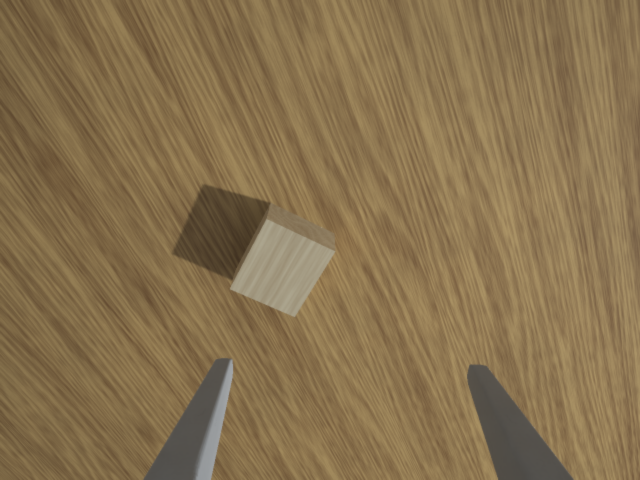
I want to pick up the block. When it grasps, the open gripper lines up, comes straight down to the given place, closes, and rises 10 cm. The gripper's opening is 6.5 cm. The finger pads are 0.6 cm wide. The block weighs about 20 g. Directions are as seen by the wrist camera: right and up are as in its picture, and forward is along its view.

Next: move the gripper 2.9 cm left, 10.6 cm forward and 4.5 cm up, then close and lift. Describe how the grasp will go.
It slips out as the fingers close.

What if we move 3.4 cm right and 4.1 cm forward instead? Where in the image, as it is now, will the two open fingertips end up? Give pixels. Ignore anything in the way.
[346, 335] and [526, 340]

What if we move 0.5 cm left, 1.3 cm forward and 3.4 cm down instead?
[222, 465] and [436, 470]

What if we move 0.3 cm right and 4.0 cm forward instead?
[261, 336] and [442, 340]

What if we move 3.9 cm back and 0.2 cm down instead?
[195, 426] and [530, 434]
